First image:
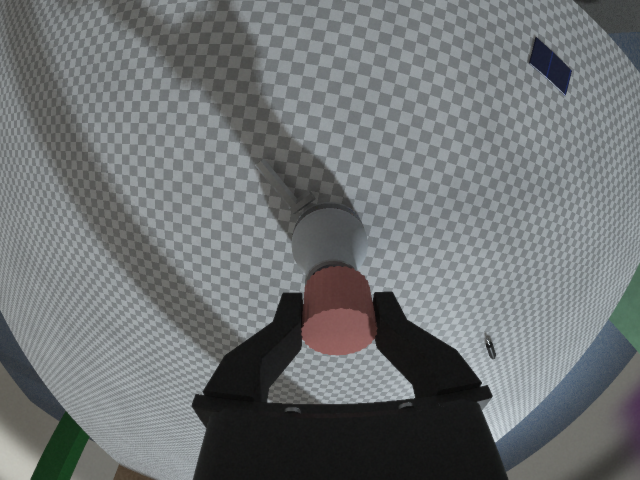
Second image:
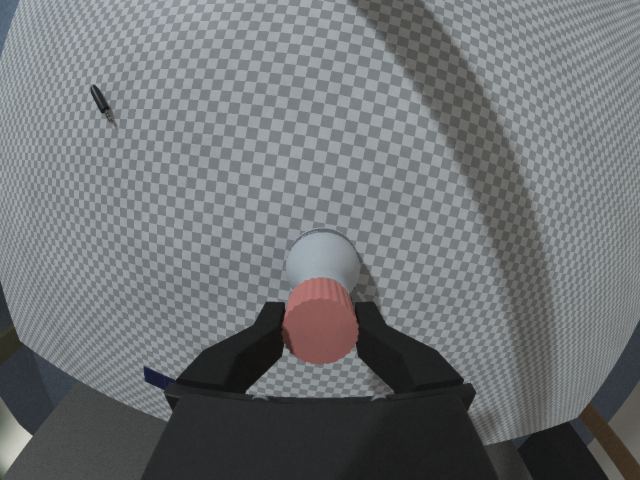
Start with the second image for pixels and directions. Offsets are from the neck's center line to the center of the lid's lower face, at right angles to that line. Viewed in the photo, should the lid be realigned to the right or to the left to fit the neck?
Right
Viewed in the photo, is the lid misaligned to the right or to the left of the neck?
Left
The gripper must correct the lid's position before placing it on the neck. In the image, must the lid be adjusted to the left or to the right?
To the right
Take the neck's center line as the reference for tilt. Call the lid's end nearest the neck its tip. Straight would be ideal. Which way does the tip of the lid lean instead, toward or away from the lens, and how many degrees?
Away from the lens, 6.3°
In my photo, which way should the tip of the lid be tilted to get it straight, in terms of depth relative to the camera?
Toward the camera
